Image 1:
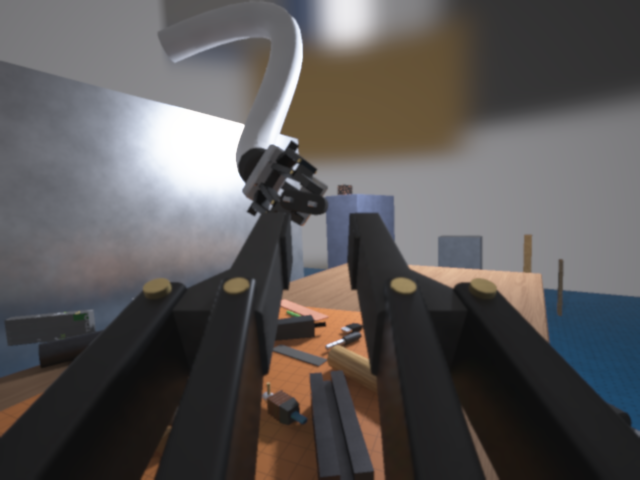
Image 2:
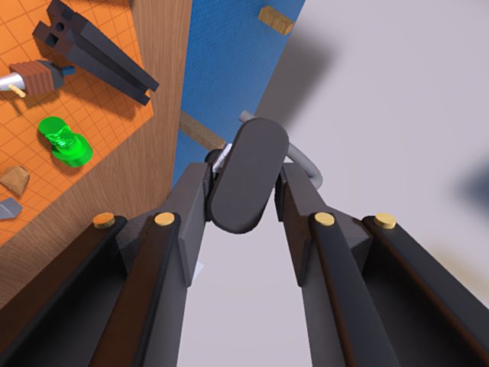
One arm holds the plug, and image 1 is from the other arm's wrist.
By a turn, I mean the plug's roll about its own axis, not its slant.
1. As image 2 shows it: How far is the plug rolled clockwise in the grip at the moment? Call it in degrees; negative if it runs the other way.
22
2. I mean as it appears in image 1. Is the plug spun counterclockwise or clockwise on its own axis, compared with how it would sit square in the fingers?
Counterclockwise
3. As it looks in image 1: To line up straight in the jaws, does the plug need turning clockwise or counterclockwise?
Clockwise
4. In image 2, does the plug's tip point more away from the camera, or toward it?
Away
